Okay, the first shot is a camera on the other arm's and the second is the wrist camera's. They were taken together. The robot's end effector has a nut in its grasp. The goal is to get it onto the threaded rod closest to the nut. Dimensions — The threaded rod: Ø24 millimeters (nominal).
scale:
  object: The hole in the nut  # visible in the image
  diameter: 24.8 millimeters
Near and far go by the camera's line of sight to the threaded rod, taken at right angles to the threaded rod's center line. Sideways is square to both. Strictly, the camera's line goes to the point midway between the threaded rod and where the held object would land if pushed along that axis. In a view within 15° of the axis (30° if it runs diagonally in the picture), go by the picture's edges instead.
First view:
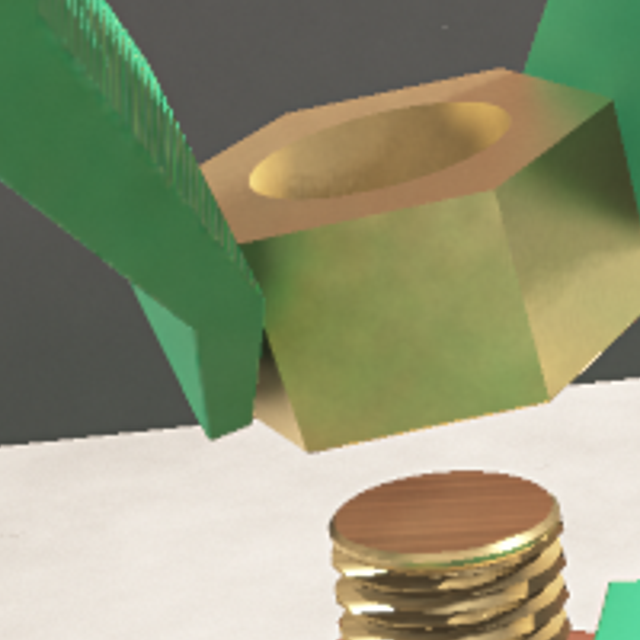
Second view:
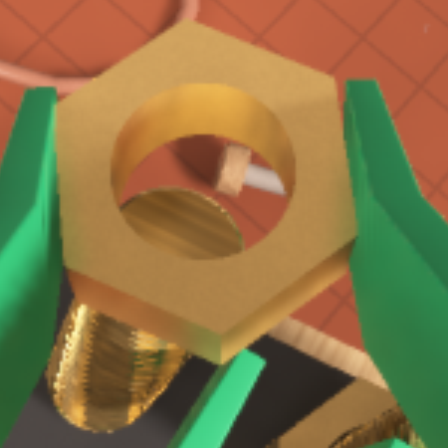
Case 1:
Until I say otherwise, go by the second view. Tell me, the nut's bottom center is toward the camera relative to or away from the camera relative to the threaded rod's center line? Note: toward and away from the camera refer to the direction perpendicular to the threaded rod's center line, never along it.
away

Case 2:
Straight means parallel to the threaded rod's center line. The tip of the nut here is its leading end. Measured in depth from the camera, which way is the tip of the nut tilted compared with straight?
Away from the camera

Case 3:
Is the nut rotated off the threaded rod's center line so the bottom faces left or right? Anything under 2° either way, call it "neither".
right

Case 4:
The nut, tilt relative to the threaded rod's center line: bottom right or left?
right
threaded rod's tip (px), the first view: (444, 510)
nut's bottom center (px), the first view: (438, 346)
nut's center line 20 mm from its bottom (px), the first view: (381, 152)
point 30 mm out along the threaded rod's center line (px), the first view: (415, 215)
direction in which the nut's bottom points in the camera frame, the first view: [0.18, 0.85, 0.49]
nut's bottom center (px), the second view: (203, 214)
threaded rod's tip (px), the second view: (174, 255)
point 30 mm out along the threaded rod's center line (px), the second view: (210, 194)
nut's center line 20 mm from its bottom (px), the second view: (202, 170)
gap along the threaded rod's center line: 16.4 mm
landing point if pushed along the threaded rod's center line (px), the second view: (184, 246)
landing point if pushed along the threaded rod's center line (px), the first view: (453, 501)
